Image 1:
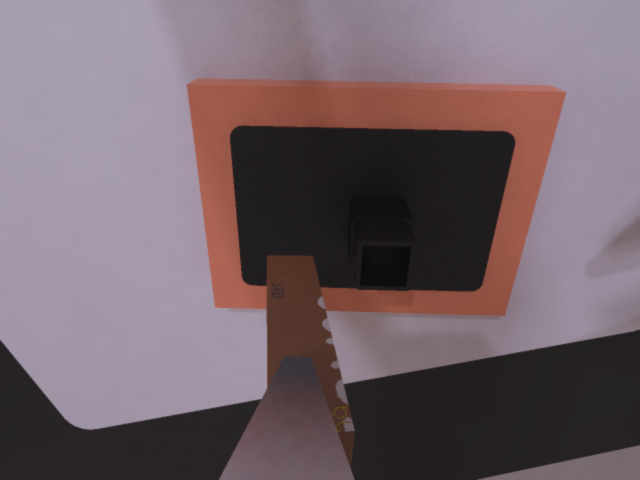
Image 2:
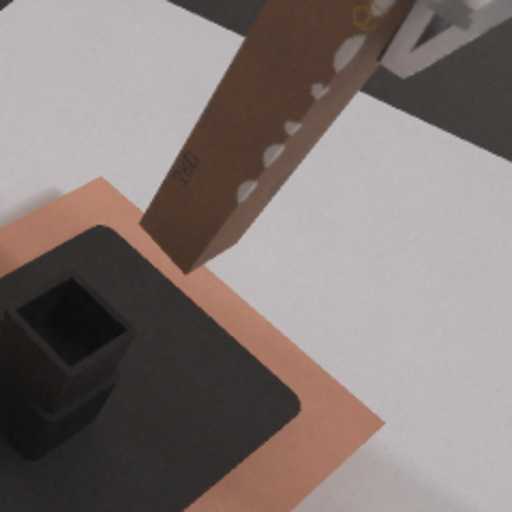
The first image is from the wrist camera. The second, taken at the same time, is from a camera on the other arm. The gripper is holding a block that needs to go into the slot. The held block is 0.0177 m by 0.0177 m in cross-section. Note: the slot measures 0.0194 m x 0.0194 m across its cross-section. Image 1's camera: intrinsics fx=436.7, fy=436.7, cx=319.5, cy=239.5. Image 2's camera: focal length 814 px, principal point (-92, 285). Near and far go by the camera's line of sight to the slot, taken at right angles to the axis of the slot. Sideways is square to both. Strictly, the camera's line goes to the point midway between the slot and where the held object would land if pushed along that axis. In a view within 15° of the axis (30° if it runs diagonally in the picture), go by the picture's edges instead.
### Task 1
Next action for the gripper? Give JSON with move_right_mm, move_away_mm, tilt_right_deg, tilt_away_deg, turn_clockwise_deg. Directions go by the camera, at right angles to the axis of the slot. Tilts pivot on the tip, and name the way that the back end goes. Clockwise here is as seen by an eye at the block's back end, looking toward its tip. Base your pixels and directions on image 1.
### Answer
{"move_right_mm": 38.3, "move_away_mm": 1.7, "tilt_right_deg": -8, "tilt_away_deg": 6, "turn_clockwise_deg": -3}

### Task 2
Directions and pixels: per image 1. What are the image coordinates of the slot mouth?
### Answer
(384, 266)

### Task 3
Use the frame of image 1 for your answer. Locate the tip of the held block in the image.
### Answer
(289, 275)

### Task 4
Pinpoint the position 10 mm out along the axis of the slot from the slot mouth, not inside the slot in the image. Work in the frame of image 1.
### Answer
(387, 280)

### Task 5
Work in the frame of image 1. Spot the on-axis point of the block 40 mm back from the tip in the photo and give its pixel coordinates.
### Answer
(295, 335)

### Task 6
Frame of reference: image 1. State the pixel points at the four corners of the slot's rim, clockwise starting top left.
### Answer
(362, 245), (411, 246), (406, 286), (359, 285)

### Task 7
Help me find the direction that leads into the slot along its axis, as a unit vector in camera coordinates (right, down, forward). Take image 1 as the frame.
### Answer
[0.03, -0.48, 0.88]

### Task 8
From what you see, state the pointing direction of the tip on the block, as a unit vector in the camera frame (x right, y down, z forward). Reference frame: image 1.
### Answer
[-0.11, -0.39, 0.92]

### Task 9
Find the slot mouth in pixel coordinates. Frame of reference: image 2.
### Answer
(71, 320)

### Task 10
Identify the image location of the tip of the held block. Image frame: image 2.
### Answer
(186, 234)

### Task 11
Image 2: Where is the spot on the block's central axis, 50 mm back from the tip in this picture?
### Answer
(278, 101)

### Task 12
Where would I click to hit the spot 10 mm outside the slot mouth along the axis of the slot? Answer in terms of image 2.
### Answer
(82, 295)

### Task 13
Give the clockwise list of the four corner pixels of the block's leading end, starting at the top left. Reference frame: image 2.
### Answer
(140, 225), (188, 196), (233, 244), (184, 274)

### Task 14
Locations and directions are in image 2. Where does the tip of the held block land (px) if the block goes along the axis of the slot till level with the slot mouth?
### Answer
(174, 256)

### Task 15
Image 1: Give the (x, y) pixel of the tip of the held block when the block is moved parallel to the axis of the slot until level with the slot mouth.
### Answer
(291, 264)
